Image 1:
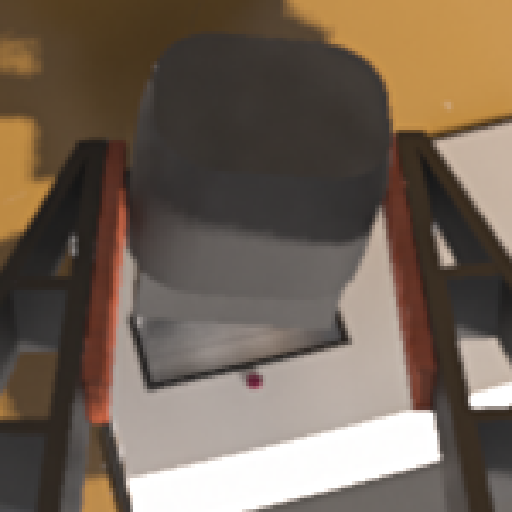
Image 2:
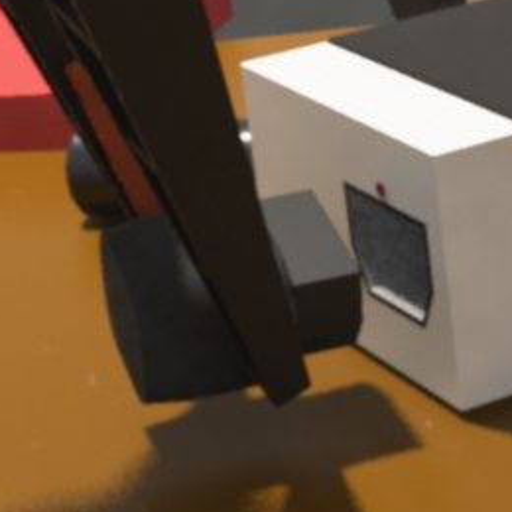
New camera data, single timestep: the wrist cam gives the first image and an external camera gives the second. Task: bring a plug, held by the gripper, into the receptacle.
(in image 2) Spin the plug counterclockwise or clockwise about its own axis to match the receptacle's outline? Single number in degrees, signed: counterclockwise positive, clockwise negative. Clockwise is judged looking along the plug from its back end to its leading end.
14
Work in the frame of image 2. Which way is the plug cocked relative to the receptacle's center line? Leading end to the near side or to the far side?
Near side
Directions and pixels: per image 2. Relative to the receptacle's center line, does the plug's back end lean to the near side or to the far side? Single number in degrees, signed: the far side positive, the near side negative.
9
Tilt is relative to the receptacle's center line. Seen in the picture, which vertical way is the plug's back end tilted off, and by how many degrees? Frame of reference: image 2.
Up, 4°
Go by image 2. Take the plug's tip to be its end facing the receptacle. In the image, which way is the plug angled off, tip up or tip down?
Tip down
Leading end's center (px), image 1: [230, 274]
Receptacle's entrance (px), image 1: [232, 311]
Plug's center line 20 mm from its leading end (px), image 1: [258, 166]
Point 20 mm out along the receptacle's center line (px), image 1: [227, 214]
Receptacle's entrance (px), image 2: [389, 256]
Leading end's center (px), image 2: [338, 271]
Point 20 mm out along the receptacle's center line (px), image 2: [258, 295]
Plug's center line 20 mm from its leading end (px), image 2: [195, 301]
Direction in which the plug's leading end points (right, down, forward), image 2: [0.94, -0.19, 0.30]
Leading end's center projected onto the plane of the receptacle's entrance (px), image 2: [389, 256]
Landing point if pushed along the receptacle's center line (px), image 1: [232, 311]
